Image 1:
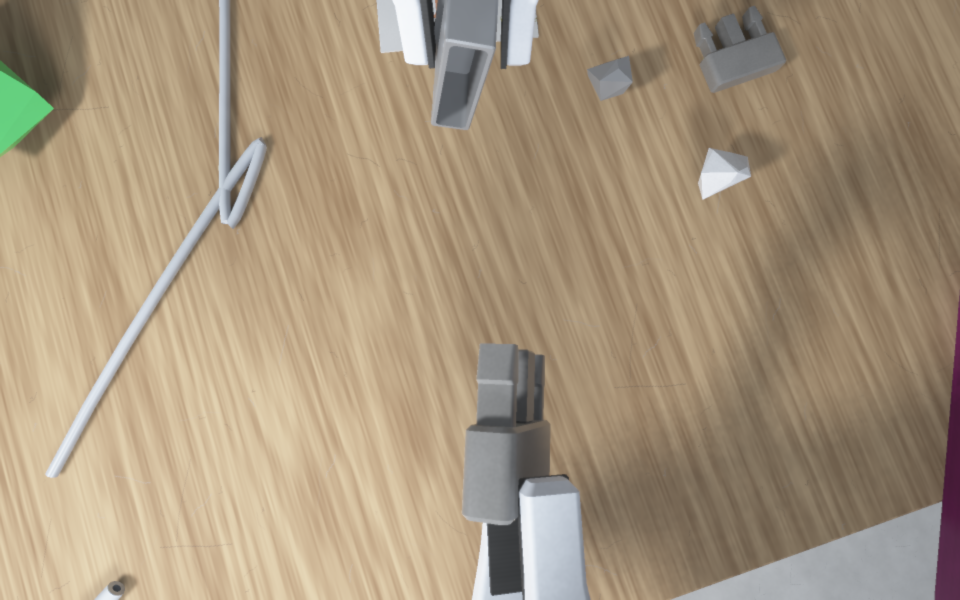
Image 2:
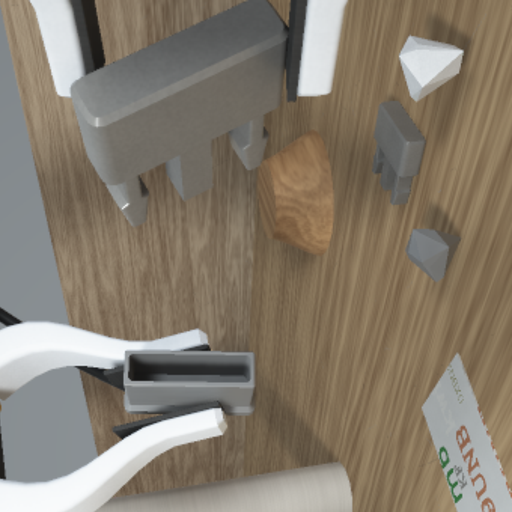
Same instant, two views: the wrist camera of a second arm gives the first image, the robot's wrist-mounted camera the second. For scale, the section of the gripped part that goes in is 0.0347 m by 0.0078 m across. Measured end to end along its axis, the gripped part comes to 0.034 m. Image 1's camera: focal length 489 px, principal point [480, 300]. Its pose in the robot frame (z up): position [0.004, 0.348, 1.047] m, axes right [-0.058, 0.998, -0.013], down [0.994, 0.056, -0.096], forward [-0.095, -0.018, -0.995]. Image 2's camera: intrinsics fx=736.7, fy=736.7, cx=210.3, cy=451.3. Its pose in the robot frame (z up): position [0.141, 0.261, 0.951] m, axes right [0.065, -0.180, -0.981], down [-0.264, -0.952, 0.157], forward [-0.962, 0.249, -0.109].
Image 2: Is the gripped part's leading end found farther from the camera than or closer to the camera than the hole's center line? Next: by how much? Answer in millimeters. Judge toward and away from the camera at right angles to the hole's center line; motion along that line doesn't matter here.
farther, 17.8 mm
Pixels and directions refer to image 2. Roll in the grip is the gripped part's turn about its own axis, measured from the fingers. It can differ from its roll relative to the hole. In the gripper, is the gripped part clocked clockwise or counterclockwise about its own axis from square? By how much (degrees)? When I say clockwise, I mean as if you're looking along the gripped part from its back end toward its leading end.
counterclockwise, 29 degrees
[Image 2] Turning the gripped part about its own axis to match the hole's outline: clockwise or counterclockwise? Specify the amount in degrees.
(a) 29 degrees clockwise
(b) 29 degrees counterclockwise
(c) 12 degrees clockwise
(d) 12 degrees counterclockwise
a
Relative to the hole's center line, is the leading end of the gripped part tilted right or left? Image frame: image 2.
right
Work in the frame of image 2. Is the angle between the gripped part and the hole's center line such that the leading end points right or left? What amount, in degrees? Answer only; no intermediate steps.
right, 2 degrees
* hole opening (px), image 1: [458, 92]
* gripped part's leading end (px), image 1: [515, 350]
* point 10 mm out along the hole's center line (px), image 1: [456, 130]
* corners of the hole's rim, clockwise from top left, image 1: [450, 44], [489, 51], [465, 128], [435, 124]
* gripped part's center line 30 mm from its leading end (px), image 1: [511, 482]
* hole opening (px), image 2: [189, 368]
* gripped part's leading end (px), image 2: [189, 181]
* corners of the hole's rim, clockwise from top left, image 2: [129, 353], [250, 355], [250, 382], [128, 381]
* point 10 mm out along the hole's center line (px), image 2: [189, 354]
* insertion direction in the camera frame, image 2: [-0.02, 0.26, 0.97]
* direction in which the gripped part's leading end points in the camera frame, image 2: [0.02, 0.26, 0.96]
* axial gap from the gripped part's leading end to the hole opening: 62.9 mm
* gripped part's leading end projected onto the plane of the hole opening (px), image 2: [190, 311]
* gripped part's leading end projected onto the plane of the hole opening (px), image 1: [527, 103]
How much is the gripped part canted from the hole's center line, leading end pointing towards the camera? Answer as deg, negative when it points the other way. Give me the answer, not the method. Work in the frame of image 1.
-2
